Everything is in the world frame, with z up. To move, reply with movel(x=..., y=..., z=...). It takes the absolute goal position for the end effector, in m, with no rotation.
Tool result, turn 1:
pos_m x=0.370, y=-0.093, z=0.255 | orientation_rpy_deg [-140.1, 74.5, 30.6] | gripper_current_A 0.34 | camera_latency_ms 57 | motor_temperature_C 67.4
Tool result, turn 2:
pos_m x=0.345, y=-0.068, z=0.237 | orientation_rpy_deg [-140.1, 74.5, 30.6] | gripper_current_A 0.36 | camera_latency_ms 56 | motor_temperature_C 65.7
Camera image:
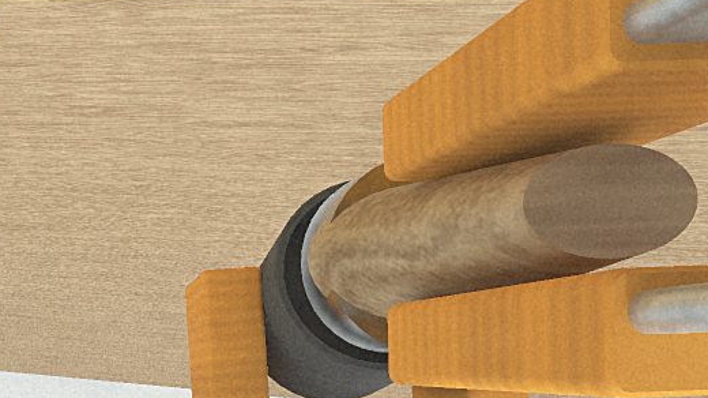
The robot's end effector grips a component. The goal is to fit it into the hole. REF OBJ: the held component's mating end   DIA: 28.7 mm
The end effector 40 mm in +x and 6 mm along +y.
movel(x=0.385, y=-0.062, z=0.237)
